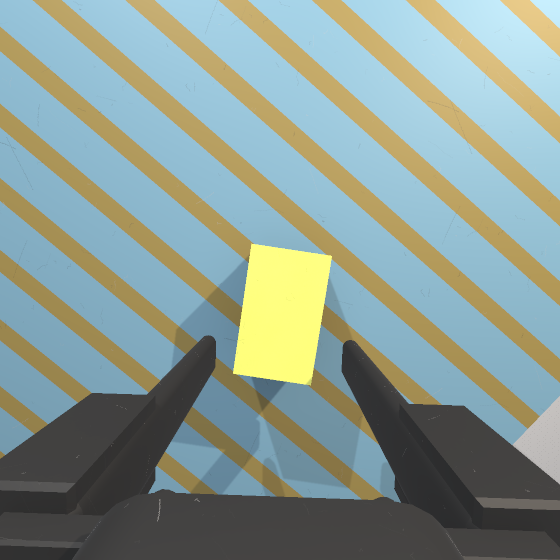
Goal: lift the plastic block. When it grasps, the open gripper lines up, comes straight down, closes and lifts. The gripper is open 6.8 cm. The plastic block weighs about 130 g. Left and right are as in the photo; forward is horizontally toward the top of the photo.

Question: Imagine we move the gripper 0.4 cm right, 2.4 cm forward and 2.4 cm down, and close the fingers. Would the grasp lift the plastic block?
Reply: Yes
